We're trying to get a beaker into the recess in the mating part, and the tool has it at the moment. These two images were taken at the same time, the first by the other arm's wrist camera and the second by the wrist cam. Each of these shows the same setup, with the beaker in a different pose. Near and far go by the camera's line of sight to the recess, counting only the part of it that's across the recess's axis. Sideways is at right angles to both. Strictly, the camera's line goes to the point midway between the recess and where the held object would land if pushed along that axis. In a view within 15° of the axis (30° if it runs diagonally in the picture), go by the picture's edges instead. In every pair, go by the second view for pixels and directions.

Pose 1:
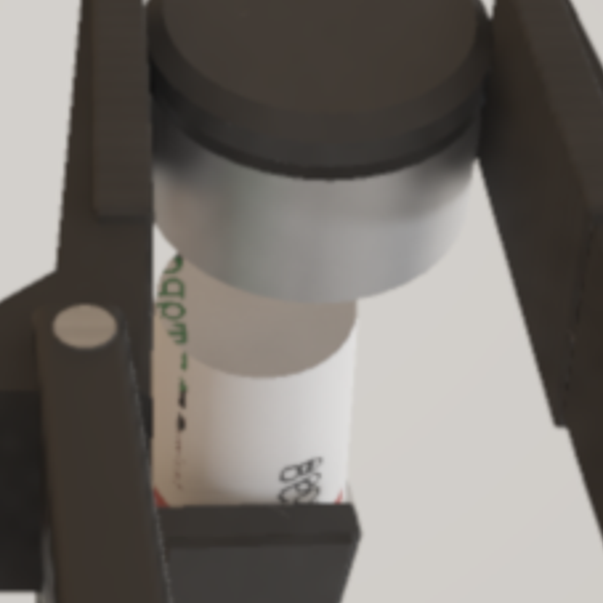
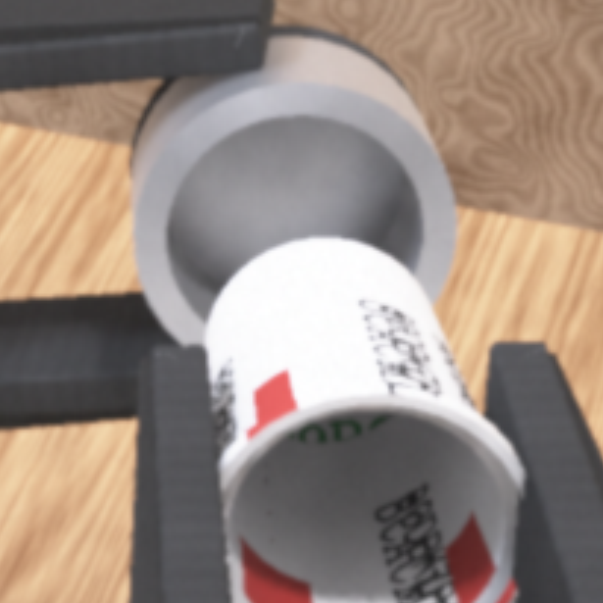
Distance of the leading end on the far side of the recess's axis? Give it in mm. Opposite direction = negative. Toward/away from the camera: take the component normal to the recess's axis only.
+4.2
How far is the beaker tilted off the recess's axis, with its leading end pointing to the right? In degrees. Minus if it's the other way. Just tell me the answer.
0
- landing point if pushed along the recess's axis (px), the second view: [302, 271]
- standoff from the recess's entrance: 19.4 mm

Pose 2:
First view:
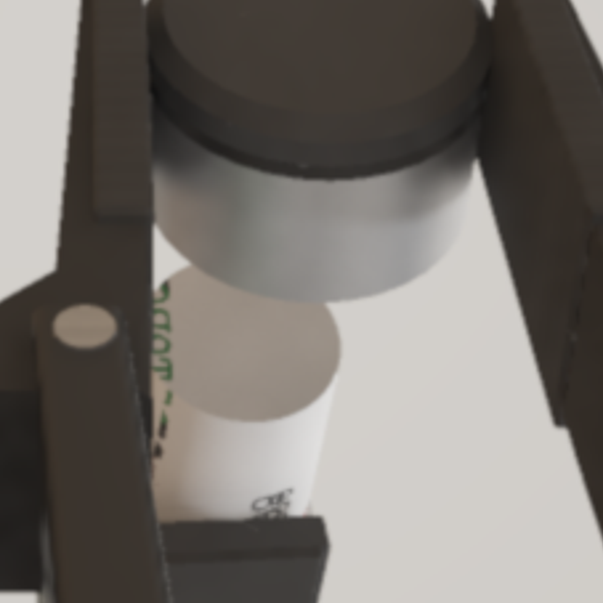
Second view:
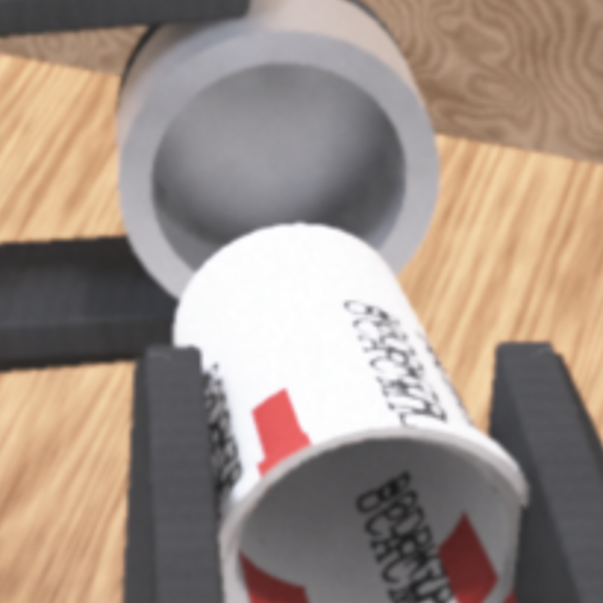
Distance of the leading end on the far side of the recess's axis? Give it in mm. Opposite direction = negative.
+5.6
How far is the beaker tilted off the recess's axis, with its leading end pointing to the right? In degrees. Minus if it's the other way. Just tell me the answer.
-5
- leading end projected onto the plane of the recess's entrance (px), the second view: [270, 233]
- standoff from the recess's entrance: 23.6 mm

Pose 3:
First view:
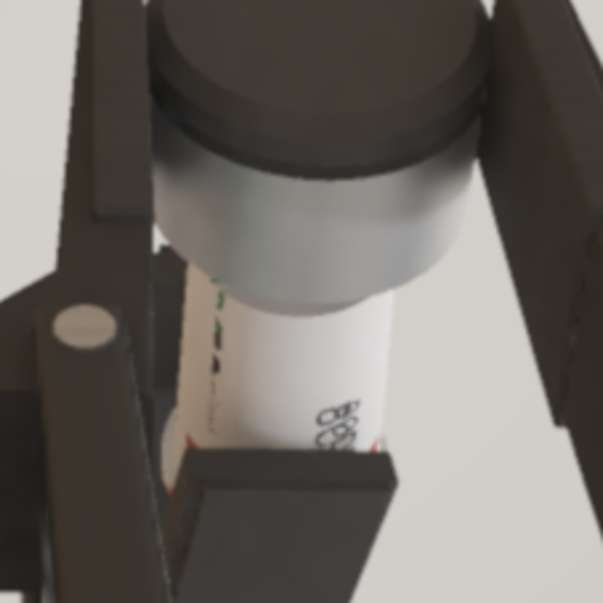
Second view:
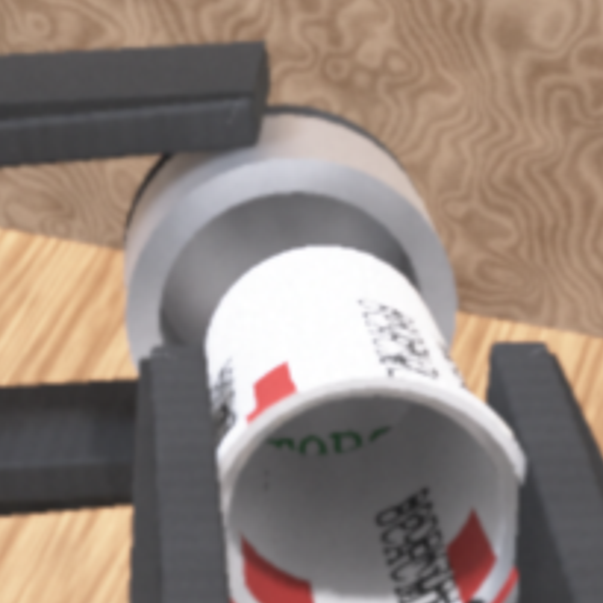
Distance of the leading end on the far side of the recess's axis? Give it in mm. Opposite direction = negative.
+0.6
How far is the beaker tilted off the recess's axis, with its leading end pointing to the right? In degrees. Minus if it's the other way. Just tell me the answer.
0
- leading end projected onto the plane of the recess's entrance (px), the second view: [309, 317]
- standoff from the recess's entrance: 11.1 mm

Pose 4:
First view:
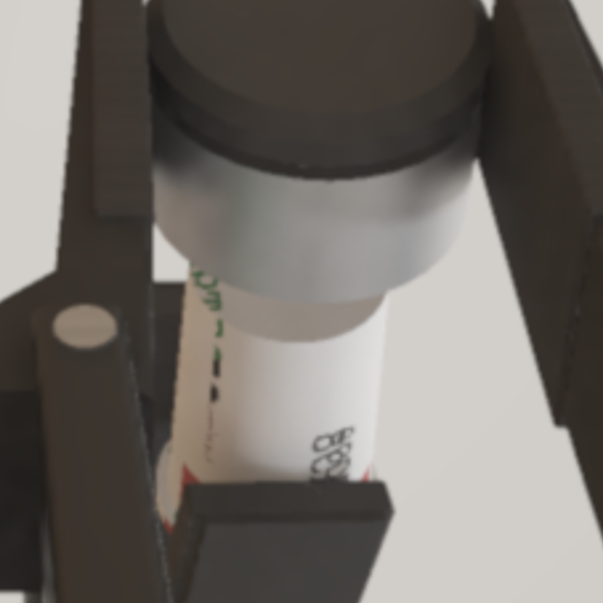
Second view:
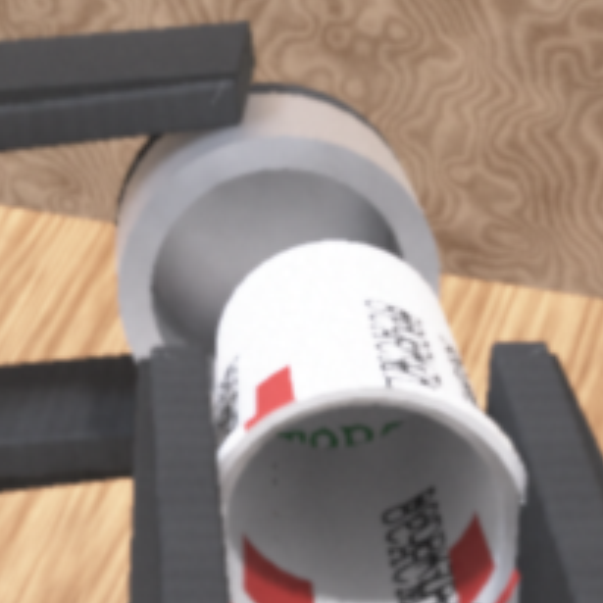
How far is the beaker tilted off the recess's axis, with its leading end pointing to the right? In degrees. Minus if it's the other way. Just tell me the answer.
+2
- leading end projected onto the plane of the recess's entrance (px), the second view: [314, 287]
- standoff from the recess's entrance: 17.9 mm

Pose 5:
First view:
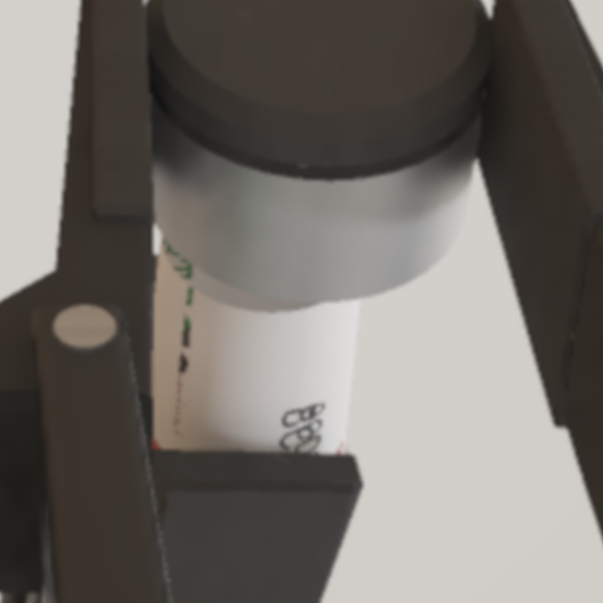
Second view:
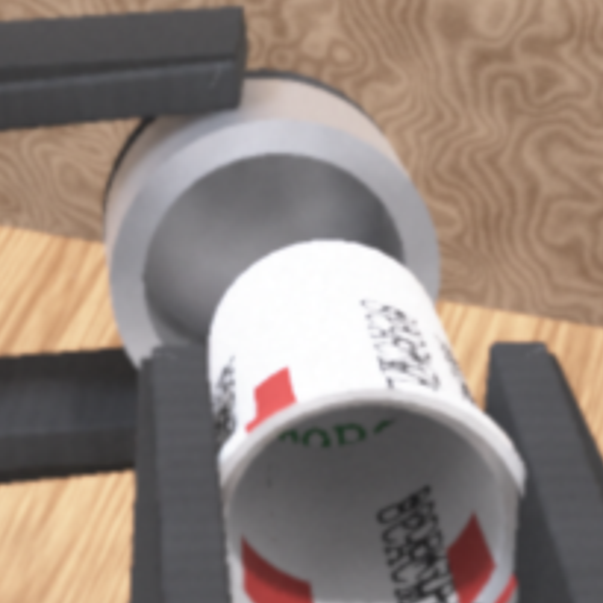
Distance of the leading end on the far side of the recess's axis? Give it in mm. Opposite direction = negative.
+4.2
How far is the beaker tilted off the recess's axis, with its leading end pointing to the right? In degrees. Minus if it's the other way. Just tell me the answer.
+3
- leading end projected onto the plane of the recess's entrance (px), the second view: [308, 306]
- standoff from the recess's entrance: 12.4 mm

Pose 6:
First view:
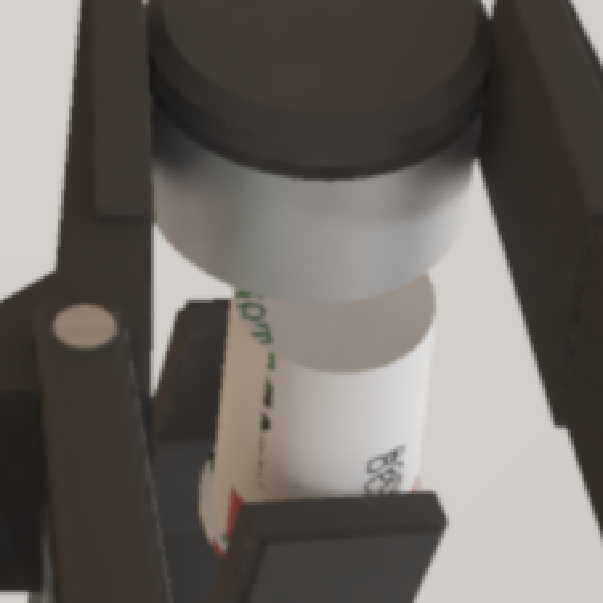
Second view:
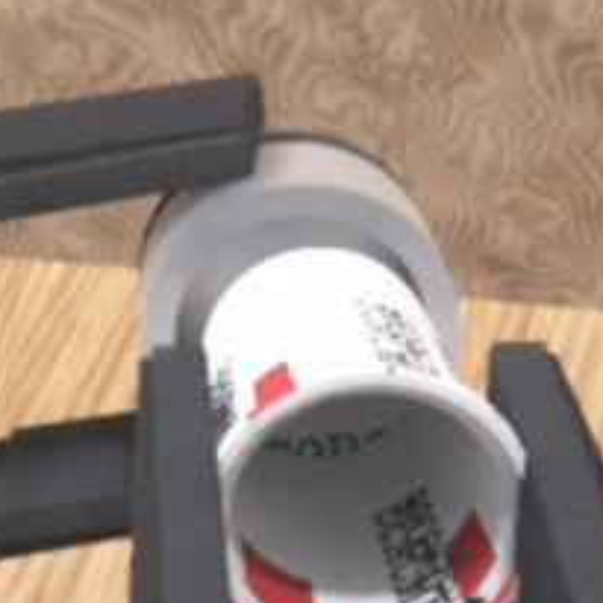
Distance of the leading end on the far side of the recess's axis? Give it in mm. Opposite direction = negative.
-4.6
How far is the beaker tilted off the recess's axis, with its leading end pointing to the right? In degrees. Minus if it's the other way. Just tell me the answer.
-1
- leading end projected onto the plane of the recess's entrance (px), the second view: [299, 296]
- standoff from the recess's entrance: 18.7 mm
